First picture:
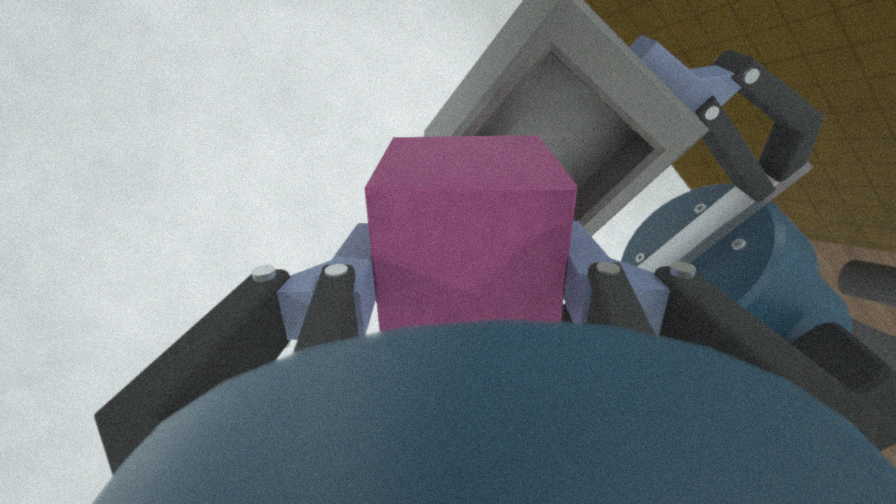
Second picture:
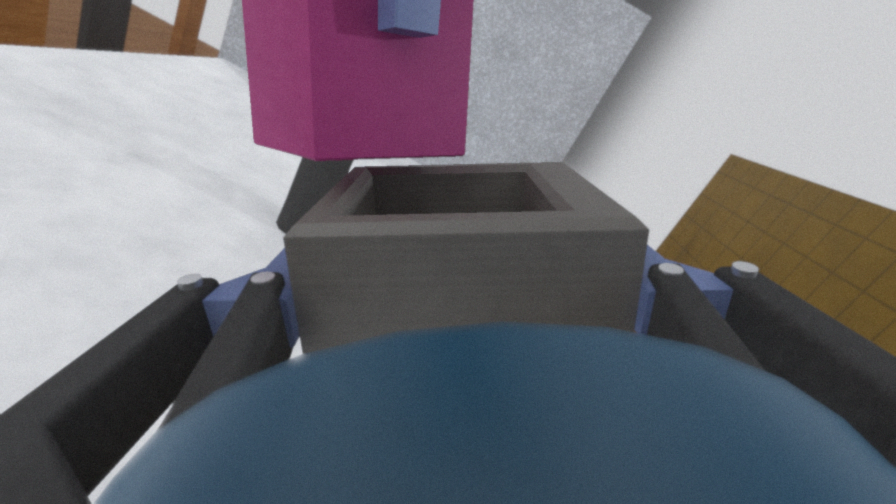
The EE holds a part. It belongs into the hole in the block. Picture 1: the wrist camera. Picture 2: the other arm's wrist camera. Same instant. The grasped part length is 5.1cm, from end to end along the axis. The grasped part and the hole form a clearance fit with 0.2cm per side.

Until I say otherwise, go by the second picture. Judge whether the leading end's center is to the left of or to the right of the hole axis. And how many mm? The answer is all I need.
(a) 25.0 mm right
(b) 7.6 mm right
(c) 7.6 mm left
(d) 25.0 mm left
d
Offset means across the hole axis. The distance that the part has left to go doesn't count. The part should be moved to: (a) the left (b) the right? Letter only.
b
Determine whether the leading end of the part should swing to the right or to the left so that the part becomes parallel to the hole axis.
Right
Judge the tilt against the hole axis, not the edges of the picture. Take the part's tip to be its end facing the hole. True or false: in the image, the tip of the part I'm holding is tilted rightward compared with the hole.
False
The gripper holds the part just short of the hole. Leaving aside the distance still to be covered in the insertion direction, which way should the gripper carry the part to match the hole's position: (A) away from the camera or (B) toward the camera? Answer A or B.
B
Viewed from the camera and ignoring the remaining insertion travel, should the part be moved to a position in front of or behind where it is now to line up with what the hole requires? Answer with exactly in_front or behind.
in_front
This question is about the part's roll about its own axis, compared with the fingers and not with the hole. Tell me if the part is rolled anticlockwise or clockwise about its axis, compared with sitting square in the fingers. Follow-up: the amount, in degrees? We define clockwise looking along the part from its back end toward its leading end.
0°
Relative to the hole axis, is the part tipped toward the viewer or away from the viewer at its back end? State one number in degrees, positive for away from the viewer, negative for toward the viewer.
+4
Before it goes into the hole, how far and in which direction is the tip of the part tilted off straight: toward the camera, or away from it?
4° toward the camera
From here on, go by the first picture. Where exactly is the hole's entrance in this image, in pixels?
x=551, y=163
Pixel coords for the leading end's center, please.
x=465, y=203
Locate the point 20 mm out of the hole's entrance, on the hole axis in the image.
x=564, y=188
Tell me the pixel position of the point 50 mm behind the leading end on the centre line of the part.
x=469, y=279
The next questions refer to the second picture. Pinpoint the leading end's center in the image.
x=357, y=150
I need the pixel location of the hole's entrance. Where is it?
x=448, y=184
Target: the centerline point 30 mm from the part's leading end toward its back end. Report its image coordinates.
x=355, y=39
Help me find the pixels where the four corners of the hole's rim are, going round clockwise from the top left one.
x=371, y=169, x=525, y=165, x=563, y=208, x=335, y=213
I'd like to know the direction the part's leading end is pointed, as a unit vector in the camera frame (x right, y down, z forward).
[-0.05, 0.95, 0.30]
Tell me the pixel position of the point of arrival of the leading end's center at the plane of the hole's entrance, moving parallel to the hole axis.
x=359, y=174
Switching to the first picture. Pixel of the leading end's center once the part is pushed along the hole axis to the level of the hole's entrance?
x=464, y=194
